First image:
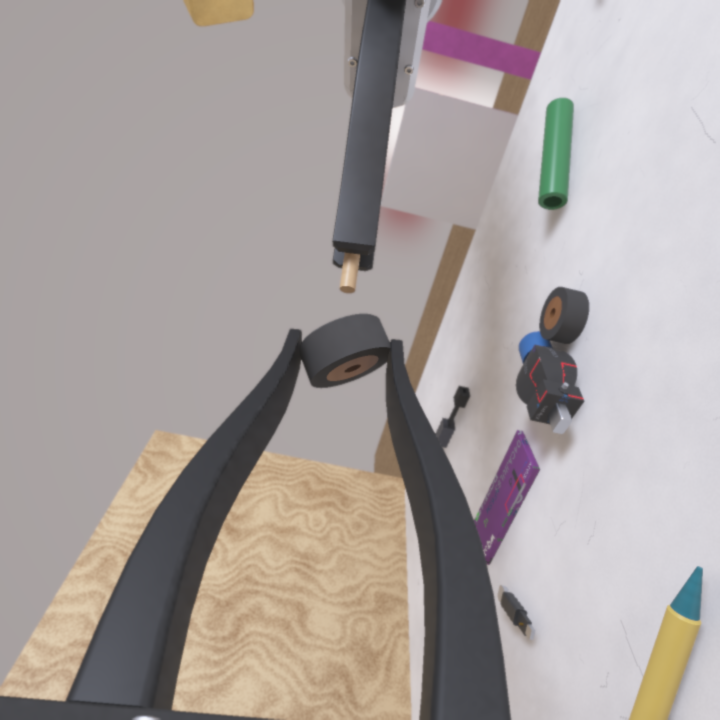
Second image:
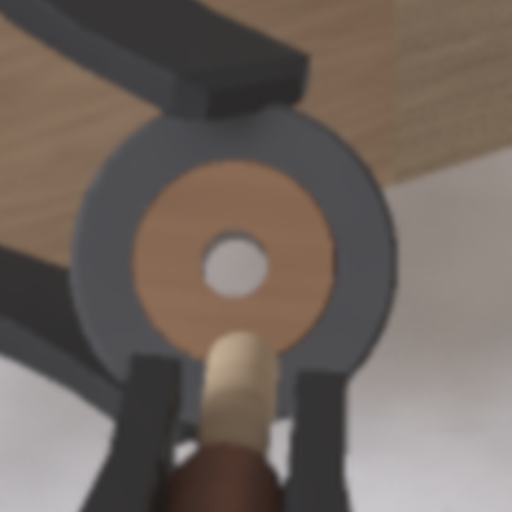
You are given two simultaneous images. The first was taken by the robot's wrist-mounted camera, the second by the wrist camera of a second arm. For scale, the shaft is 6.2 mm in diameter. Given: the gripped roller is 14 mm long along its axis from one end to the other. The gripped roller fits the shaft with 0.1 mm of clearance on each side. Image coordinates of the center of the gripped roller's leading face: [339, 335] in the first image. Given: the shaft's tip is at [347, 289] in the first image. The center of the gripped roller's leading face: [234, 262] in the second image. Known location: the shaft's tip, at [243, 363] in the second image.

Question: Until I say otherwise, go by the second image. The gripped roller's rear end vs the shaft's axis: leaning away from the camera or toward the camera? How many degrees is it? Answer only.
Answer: 28° away

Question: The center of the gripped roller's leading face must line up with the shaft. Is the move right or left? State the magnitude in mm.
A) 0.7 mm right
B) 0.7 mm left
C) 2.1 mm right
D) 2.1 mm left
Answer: C
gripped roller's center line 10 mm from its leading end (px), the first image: [348, 359]
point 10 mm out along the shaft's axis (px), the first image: [344, 312]
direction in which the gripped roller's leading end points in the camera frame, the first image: [-0.37, -0.88, 0.29]
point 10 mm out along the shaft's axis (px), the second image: [249, 315]
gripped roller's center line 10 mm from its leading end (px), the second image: [235, 269]
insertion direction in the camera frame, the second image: [-0.04, 0.52, -0.85]
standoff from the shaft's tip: 20.3 mm
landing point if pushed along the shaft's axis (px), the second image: [220, 356]
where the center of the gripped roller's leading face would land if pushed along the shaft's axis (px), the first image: [346, 286]

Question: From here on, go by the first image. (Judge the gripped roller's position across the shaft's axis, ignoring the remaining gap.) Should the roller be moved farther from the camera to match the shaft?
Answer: Yes
